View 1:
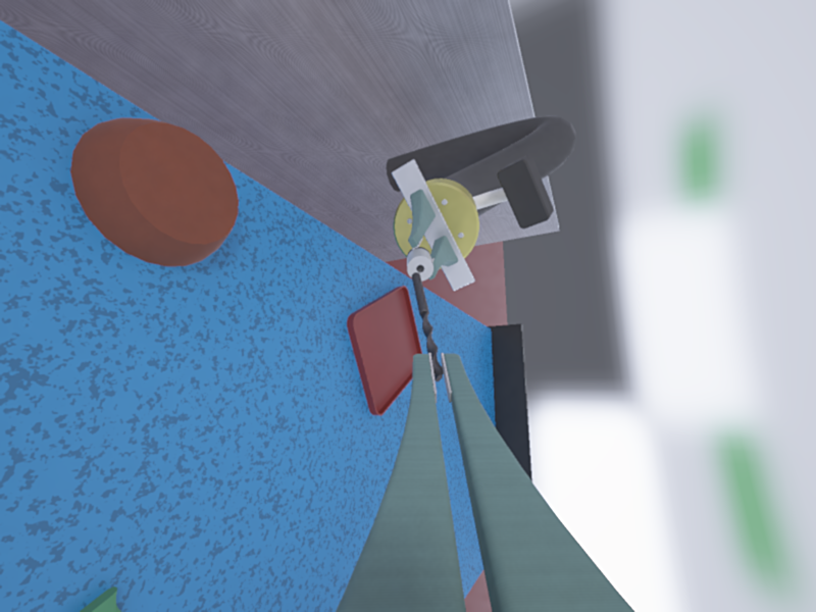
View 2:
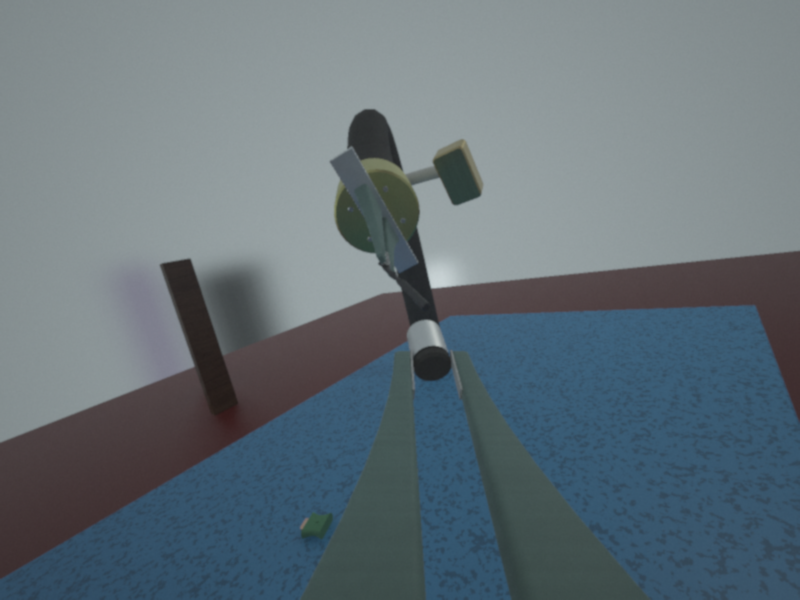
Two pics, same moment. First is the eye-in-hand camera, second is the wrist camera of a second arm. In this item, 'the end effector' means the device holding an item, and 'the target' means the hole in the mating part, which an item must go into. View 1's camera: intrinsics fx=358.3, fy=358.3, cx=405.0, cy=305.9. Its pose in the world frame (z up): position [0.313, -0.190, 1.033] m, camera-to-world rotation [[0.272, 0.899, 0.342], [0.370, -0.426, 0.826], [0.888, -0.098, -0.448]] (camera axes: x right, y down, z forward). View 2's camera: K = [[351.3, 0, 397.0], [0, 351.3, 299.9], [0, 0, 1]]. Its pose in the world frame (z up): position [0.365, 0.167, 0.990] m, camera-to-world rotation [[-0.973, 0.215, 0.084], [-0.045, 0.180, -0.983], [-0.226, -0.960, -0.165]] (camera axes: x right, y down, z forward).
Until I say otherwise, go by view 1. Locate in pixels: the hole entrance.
(420, 268)

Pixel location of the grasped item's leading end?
(415, 275)

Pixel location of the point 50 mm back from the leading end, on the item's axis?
(430, 341)

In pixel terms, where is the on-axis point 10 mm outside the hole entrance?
(421, 274)

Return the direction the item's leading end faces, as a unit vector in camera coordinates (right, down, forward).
[-0.11, -0.65, 0.75]

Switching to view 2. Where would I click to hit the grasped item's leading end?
(426, 307)

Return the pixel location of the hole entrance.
(423, 334)

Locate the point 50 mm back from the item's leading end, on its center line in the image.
(391, 272)

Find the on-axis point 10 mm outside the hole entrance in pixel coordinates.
(420, 322)

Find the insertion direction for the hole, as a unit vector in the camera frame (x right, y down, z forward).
[0.10, 0.52, -0.85]

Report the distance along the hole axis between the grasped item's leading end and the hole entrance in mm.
25 mm

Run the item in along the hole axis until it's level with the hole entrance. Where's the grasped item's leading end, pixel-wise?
(435, 335)

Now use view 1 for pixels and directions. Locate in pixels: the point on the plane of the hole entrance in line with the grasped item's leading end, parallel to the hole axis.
(414, 262)

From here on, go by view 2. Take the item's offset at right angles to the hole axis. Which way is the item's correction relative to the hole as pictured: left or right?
Left

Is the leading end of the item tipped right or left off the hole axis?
right

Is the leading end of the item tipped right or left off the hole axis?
right

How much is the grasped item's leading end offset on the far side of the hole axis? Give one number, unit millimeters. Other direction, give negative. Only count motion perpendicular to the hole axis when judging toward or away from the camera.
+3

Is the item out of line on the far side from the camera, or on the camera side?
On the far side from the camera, 3 mm.
